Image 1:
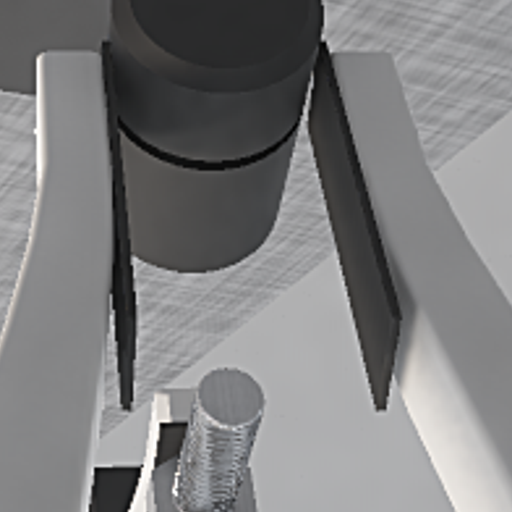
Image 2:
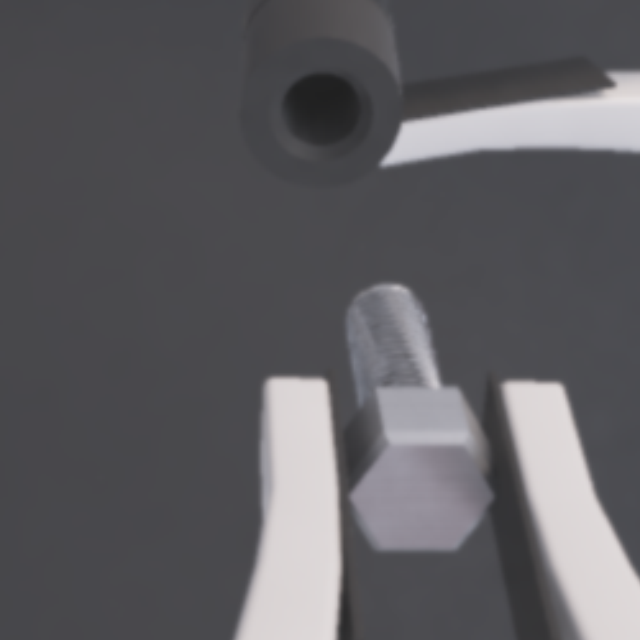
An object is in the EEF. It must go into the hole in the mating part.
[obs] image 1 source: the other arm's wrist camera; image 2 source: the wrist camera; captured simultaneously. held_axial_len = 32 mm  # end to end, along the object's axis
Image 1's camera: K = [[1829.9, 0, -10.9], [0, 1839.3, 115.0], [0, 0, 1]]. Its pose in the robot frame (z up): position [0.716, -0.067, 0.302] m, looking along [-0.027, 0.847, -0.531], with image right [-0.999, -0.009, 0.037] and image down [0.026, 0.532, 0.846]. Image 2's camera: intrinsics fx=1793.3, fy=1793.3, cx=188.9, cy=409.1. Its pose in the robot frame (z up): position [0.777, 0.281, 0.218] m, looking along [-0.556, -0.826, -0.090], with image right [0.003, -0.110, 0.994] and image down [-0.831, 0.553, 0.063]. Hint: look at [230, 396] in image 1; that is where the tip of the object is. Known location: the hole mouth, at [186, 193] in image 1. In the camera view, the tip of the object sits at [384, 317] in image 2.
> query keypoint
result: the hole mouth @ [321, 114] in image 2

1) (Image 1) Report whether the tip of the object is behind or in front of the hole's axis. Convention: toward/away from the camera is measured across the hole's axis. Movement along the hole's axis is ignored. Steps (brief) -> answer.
Image 1: tip at [230, 396], hole at [186, 193]
Image 2: tip at [384, 317], hole at [321, 114]
Let g be the gap along the axis, d the offset away from image 1's camera, and s the offset to the right in image 1
s ≈ 8.8 mm
In image 1 it looks 21.7 mm out along the axis: 0.56 g - 0.83 d + 0.04 s = 21.7
In image 2 it looks 5.4 mm across the axis (right is positive): -0.98 d + 0.19 s = 5.4
Solving: g = 32.5 mm, d = -3.8 mm
So: In front
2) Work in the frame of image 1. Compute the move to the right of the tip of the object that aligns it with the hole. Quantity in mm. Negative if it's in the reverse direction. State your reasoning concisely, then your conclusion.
Tip at [230, 396], hole at [186, 193]
Gap along the axis ≈ 32.4 mm
Pushed straight in, it lands at [267, 242]
Its miss has a component of 89.4 px to the right
Scale that way ≈ 10.15 px/mm
Offset = 89.4 / 10.15 = 8.8 mm
So: -8.8
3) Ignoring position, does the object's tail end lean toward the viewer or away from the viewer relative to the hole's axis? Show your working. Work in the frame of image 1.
Tip at [230, 396]
20 mm back along its center line: [208, 481]
If it were straight, that would be at [212, 473]
The difference has a component of 8.7 px toward the viewer
At about 7.55 px/mm, that's 8.7 / 7.55 = 1.2 mm
Its tail end leans asin(1.2 / 20) = 3° that way, so its tip points away from the viewer
So: Toward
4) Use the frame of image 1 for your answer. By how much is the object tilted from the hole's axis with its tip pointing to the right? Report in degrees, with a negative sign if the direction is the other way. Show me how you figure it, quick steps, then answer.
Tip at [230, 396]
20 mm back along its center line: [208, 481]
If it were straight, that would be at [212, 473]
The difference has a component of 2.3 px to the left
At about 8.33 px/mm, that's 2.3 / 8.33 = 0.3 mm
Its tail end leans asin(0.3 / 20) = 1° that way, so its tip points to the right
So: 1
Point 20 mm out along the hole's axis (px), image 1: [169, 295]
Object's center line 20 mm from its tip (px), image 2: [406, 424]
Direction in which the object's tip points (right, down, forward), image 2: [-0.01, -0.53, 0.85]
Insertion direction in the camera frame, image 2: [0.04, -0.56, 0.83]
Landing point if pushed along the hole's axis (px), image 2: [370, 174]
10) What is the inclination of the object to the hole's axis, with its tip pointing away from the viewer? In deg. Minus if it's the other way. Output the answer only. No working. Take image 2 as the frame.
1
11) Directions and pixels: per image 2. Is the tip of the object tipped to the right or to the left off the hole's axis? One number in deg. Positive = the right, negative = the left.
-3
